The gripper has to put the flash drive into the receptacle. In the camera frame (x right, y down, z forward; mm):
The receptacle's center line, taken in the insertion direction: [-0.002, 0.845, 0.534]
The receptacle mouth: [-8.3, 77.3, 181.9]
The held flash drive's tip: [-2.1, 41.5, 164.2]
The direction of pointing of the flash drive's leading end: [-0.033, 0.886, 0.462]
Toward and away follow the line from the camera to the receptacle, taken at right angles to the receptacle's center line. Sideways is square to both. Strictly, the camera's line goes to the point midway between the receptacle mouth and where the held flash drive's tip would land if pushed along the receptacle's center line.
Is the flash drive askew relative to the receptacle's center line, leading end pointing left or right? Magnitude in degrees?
left, 2 degrees

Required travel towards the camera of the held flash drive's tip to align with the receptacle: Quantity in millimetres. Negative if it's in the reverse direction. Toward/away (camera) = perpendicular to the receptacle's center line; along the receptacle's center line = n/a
+3.9

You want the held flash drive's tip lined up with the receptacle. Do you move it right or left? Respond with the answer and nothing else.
left

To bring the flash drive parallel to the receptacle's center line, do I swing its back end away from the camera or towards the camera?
towards
